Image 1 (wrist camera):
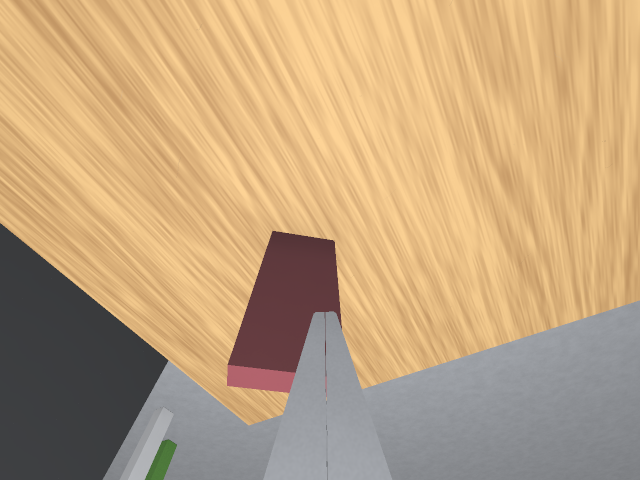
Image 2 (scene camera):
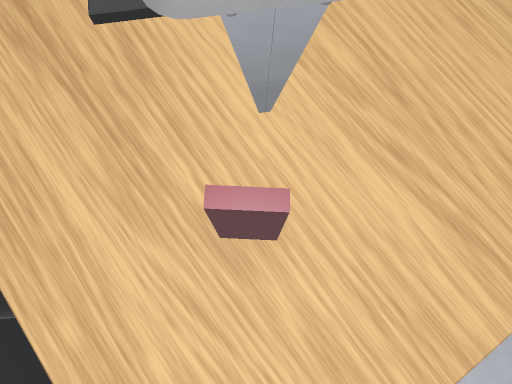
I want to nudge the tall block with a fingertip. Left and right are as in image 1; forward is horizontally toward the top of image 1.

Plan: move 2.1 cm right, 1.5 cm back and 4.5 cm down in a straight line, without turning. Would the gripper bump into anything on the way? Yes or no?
No
